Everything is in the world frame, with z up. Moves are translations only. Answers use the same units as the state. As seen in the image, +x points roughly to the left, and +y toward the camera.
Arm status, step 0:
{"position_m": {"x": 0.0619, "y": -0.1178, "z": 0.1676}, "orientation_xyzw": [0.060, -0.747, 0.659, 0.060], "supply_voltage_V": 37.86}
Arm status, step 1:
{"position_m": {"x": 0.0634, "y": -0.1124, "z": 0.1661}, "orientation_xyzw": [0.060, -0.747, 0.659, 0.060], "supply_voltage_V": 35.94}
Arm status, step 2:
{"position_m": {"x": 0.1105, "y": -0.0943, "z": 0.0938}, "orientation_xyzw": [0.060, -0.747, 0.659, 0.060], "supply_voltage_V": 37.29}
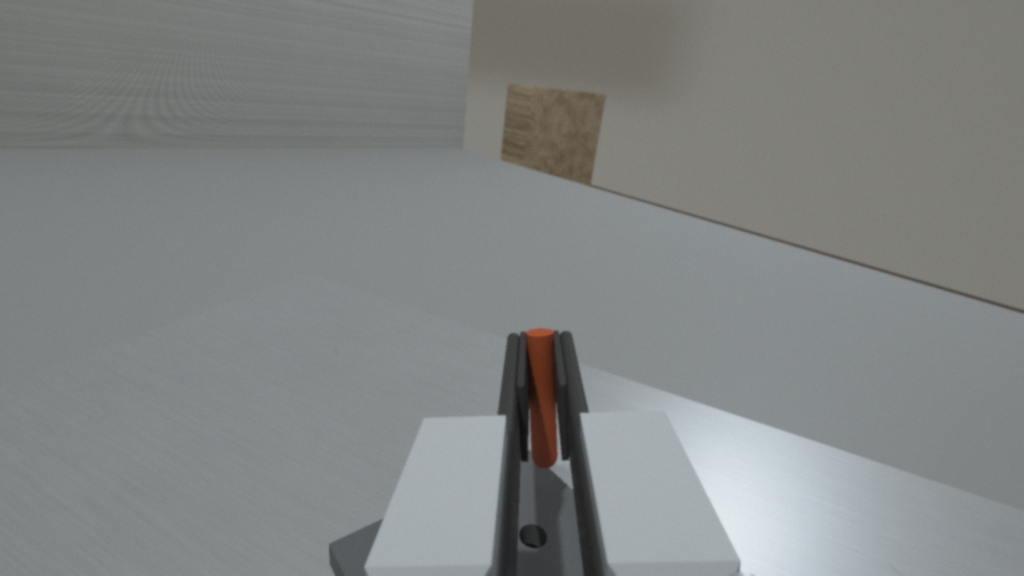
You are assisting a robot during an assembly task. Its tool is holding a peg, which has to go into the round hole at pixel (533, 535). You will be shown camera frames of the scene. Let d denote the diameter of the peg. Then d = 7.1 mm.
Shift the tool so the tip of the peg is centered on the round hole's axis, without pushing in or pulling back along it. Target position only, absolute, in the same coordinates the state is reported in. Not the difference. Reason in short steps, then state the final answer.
Now at {"x": 0.1105, "y": -0.0943, "z": 0.0938}
Move by {"x": 0.0017, "y": 0.0122, "z": 0.0000}
x: 0.1105 + 0.0017 = 0.1122
y: -0.0943 + 0.0122 = -0.0821
z: 0.0938 + 0.0000 = 0.0938
Answer: {"x": 0.1122, "y": -0.0821, "z": 0.0938}
